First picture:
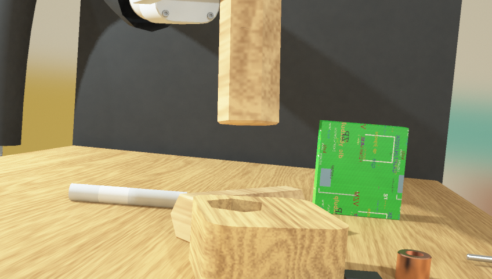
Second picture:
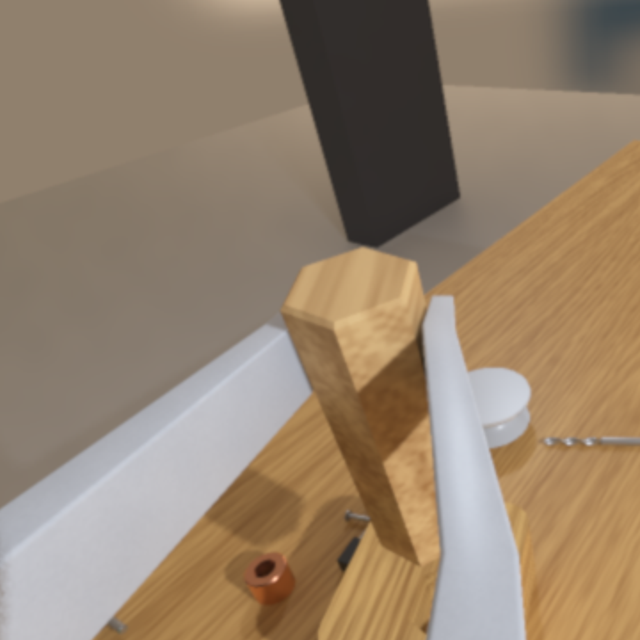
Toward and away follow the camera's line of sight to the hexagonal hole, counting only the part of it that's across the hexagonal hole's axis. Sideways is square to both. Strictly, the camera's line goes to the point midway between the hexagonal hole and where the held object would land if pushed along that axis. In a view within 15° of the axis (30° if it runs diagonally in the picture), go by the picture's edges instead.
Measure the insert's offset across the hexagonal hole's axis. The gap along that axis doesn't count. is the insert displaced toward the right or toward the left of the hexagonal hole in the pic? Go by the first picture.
toward the right
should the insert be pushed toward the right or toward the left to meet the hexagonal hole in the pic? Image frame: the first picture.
toward the left
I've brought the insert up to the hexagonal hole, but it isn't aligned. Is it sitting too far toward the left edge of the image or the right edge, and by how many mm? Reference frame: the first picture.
The right edge, 2.0 mm
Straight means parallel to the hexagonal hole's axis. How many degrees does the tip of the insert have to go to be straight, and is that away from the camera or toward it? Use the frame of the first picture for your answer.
5°, away from the camera
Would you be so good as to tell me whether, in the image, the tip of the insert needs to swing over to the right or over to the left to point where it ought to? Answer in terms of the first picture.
It needs to swing 3° over to the left.
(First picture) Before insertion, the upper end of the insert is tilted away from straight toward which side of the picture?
Left
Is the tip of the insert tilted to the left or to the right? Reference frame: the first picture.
The tip is tilted to the right.
